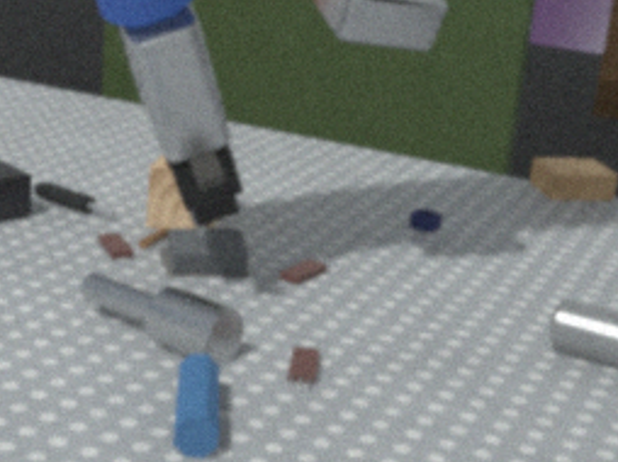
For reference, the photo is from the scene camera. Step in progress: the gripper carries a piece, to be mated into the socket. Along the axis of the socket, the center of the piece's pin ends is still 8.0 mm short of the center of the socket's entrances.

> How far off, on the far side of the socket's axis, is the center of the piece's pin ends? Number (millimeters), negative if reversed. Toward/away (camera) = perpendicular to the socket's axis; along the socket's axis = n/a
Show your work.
Tip at [198, 232], socket at [197, 241]
Gap along the axis ≈ 8.0 mm
Pushed straight in, it lands at [197, 246]
Its miss has a component of 4.6 px toward the camera
Scale that way ≈ 1.12 px/mm
Offset = 4.6 / 1.12 = 4.1 mm
Answer: -4.1
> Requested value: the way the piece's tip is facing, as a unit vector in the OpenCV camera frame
[-0.30, 0.83, 0.48]
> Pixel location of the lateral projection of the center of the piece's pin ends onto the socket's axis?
[199, 228]
